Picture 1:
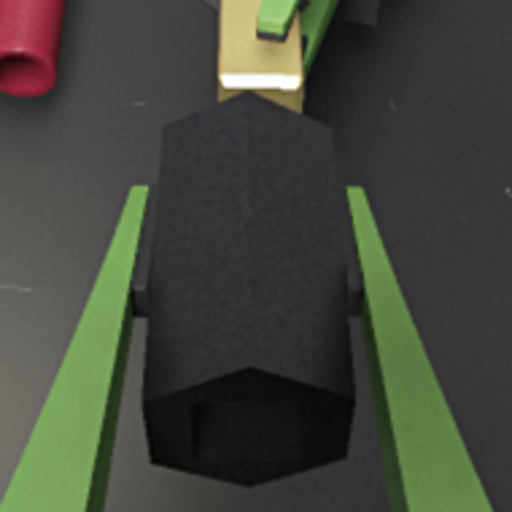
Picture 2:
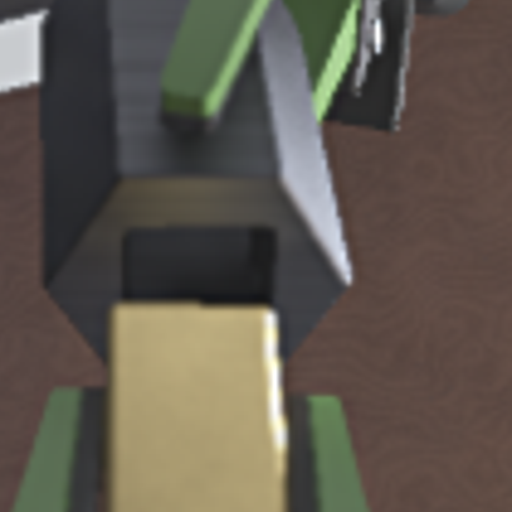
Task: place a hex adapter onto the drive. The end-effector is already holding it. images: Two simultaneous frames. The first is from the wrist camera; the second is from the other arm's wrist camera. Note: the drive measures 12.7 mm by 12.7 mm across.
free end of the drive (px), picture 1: (260, 114)
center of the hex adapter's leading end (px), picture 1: (248, 160)
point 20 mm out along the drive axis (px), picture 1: (262, 205)
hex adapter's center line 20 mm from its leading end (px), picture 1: (248, 268)
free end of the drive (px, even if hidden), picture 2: (187, 360)
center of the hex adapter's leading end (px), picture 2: (199, 287)
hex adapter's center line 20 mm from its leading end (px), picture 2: (184, 156)
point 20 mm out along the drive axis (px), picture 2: (182, 216)
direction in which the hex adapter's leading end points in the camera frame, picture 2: [0.14, 0.71, -0.69]
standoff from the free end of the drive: 12.2 mm
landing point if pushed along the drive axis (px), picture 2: (203, 378)
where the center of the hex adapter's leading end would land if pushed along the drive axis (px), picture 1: (247, 107)
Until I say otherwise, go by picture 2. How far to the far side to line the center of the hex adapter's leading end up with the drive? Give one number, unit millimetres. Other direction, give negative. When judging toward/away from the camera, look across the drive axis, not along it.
-2.0
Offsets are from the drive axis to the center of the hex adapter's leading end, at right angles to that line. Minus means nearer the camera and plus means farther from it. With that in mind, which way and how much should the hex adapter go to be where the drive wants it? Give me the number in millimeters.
-2.0 mm
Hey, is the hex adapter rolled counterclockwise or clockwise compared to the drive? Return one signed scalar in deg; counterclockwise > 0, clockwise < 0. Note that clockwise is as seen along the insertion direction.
0
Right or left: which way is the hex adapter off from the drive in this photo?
It's off to the right.
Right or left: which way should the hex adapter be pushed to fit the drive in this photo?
It should be pushed to the left.
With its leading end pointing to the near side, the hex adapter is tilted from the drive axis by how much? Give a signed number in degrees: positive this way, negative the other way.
0
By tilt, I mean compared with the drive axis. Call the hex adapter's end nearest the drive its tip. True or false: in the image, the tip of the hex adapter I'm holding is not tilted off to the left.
True
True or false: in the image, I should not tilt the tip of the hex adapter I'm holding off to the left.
False
